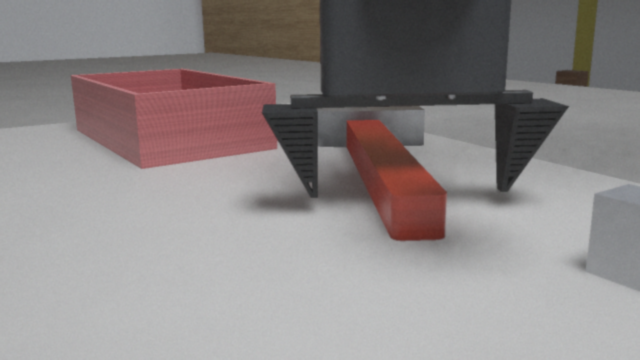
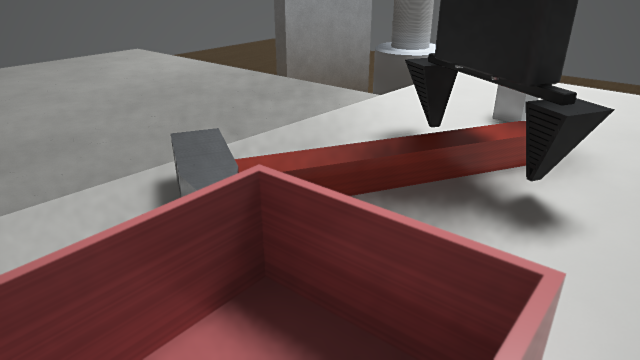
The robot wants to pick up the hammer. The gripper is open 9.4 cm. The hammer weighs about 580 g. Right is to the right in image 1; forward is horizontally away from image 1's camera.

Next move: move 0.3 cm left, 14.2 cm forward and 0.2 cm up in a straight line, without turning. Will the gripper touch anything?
No
